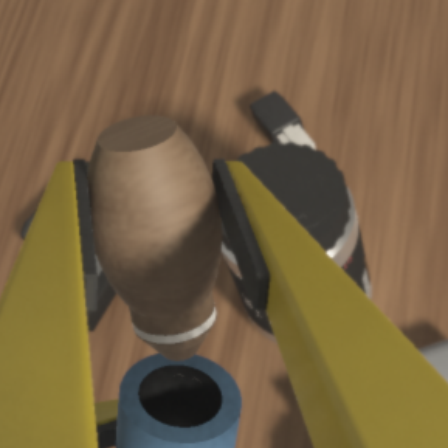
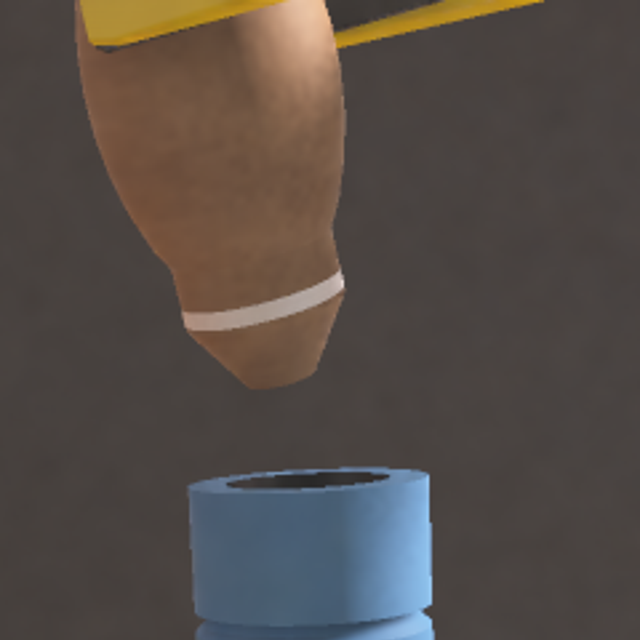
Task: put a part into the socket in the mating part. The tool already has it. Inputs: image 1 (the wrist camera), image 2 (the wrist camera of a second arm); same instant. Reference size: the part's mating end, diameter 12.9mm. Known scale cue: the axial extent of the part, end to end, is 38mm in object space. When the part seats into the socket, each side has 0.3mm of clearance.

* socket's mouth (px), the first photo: (180, 395)
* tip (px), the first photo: (180, 349)
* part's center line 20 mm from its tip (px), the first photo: (158, 240)
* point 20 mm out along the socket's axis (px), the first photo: (191, 301)
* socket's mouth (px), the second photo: (307, 480)
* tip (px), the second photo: (281, 377)
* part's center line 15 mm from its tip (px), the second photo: (237, 192)
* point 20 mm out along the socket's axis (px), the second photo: (297, 228)
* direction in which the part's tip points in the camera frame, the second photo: [0.26, 0.89, 0.37]
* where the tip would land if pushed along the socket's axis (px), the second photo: (285, 481)
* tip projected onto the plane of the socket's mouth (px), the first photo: (176, 387)
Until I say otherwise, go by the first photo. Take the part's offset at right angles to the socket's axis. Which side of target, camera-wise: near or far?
Far.
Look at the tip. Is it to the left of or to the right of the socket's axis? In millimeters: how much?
left, 0.8 mm
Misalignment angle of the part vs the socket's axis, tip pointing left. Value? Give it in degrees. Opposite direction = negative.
-14.4
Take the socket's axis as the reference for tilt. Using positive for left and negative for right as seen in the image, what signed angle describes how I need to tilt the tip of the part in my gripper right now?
14.4°
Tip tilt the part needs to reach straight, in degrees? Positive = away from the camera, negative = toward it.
+6.7°
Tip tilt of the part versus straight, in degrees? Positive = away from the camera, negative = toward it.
-6.7°
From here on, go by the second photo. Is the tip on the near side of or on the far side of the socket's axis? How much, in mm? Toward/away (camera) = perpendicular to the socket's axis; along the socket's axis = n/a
near side, 0.2 mm
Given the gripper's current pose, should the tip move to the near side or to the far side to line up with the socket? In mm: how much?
far side, 0.2 mm
